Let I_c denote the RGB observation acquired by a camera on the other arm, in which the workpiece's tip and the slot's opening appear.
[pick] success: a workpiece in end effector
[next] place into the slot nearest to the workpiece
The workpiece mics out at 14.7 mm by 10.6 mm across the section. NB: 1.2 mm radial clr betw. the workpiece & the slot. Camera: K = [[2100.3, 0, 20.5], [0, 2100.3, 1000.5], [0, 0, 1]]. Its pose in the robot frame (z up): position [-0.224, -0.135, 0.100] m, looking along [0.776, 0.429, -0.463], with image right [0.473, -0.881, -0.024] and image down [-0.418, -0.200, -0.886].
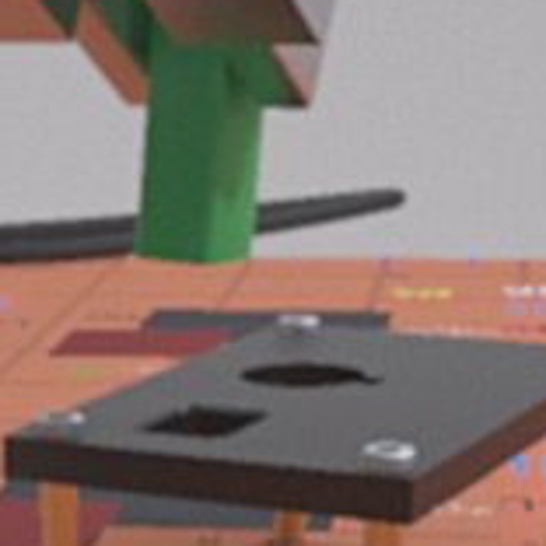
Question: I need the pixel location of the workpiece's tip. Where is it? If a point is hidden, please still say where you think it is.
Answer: (193, 258)

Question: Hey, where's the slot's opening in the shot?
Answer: (201, 421)

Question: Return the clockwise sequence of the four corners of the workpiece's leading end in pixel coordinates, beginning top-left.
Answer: (131, 258), (179, 250), (253, 258), (207, 267)

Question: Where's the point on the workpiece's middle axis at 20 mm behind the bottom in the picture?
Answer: (207, 88)

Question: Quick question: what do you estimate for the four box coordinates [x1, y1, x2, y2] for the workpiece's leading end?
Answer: [131, 250, 253, 267]

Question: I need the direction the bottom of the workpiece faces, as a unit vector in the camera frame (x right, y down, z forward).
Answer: [-0.05, 0.90, 0.43]

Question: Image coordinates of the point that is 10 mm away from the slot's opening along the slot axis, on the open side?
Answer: (202, 344)

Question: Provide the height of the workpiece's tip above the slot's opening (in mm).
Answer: 21 mm

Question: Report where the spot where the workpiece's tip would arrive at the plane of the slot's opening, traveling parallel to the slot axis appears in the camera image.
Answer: (191, 425)

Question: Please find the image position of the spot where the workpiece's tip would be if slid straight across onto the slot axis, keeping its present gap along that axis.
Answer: (204, 254)

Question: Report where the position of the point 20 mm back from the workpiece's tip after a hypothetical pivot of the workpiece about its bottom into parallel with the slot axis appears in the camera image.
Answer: (195, 89)

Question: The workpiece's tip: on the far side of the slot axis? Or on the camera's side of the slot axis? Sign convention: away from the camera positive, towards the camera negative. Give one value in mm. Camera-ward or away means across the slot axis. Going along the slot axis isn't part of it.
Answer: -3

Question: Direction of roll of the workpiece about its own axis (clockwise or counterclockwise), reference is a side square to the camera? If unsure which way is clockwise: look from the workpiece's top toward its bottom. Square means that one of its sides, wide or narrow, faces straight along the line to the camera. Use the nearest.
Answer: Clockwise

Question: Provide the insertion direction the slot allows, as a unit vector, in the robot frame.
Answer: [0.00, 0.00, -1.00]

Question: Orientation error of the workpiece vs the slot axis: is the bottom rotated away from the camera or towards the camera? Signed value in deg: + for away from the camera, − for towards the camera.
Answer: -2

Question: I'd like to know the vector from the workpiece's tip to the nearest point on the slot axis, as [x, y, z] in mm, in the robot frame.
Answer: [3.2, -0.1, 0.0]

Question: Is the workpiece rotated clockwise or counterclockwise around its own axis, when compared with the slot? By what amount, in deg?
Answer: Counterclockwise, 1°

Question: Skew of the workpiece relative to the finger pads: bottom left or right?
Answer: Left

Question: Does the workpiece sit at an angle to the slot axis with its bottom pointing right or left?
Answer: Left

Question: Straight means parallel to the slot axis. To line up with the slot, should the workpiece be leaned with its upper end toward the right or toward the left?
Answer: Its upper end should be leaned toward the left.
